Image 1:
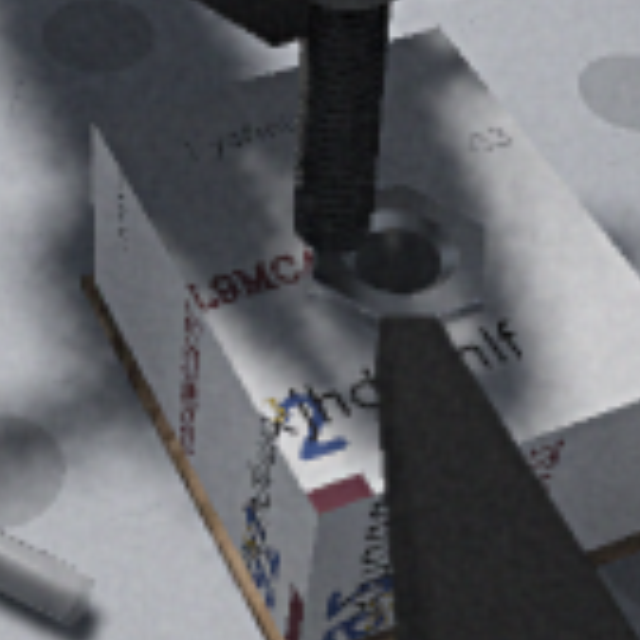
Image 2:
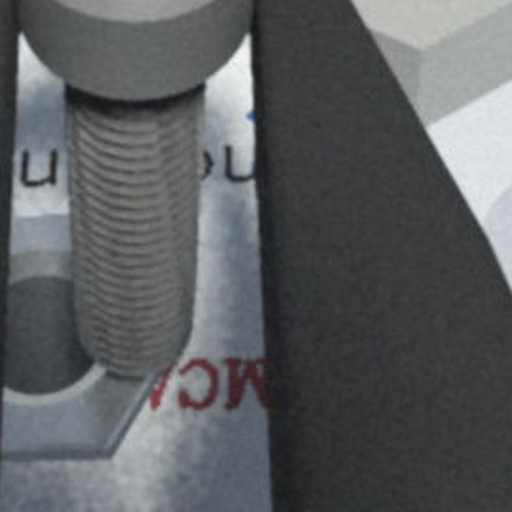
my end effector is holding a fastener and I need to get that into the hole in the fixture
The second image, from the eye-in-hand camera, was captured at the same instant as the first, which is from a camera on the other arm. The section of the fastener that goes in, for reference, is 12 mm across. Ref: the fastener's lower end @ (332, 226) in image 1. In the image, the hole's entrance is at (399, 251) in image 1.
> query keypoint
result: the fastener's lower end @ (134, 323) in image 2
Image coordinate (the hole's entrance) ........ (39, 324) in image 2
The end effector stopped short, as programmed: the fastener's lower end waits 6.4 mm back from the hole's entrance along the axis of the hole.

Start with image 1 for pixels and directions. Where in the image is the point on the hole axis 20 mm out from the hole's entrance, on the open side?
(415, 158)
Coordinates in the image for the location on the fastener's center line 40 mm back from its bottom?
(344, 28)
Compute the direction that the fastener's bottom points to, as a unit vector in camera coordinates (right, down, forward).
[0.02, 0.67, 0.74]
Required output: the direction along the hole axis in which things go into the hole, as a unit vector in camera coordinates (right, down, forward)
[-0.03, 0.70, 0.72]
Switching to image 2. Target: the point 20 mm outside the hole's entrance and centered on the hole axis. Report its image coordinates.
(17, 225)
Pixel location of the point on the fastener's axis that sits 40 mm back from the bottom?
(134, 88)
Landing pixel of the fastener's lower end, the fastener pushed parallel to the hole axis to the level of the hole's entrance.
(138, 353)
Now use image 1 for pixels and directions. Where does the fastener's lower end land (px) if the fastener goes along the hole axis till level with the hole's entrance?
(328, 255)
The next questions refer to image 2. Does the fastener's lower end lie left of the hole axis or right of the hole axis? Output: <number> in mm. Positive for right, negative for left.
9.5
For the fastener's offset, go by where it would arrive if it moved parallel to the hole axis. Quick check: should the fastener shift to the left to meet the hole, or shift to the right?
It should shift to the left.
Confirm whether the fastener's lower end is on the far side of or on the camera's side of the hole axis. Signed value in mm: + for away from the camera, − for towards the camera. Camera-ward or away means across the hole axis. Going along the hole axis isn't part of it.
-5.2
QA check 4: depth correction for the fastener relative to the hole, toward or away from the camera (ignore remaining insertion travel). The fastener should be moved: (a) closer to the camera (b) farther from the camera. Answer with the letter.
b
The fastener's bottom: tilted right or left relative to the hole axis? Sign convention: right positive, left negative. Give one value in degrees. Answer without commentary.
-4
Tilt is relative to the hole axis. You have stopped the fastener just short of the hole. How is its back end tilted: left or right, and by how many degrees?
Right, 4°
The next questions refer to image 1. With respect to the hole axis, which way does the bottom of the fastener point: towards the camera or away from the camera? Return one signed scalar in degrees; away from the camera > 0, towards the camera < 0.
3
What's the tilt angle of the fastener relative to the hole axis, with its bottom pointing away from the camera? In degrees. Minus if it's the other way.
3
